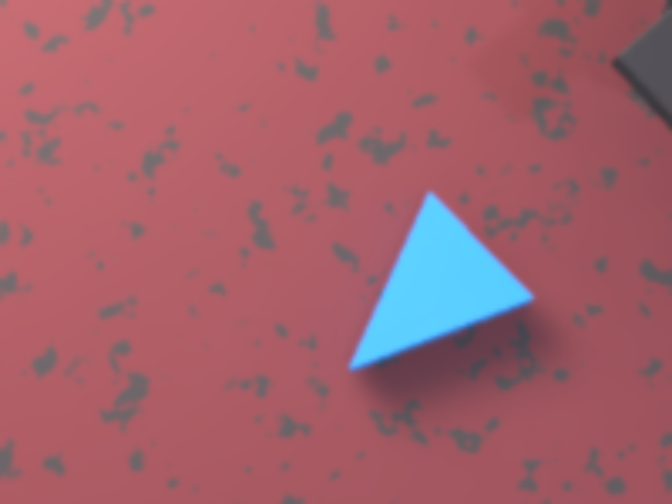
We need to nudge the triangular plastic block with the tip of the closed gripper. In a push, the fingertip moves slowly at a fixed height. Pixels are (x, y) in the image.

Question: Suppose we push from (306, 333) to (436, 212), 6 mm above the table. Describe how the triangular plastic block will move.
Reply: It slides, and turns clockwise by about 20° (seen from above).
